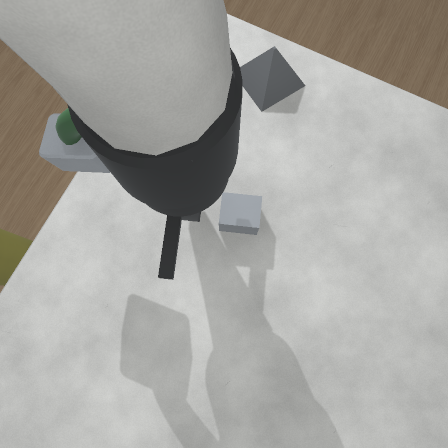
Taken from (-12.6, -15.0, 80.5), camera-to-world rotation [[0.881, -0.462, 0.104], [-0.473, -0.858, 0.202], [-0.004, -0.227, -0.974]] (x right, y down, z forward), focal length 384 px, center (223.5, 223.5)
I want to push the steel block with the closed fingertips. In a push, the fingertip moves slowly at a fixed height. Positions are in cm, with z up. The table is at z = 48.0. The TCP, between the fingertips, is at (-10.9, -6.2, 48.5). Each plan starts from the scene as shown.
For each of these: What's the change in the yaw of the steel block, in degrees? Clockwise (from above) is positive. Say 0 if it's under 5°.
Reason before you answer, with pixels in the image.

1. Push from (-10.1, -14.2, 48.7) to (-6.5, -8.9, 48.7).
Center of mass: (240, 214)
Path: (247, 289) to (254, 214)
Looking along the push, its line passes 1.3 cm right of the center of mass.
Pushing on the right turns it counterclockwise.
Answer: -54

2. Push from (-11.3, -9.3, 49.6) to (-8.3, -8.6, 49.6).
Center of mass: (240, 214)
Path: (206, 243) to (234, 218)
The line of the push goes through the center of mass.
The fingertip meets that side 41° from head-on, so it slides along it, and the force ends up left of the center of mass.
That turns it clockwise.
Answer: 22

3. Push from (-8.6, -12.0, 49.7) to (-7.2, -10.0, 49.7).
Center of mass: (240, 214)
Path: (251, 255) to (254, 226)
Looking along the push, its line passes 1.3 cm right of the center of mass.
Pushing on the right turns it counterclockwise.
Answer: -23
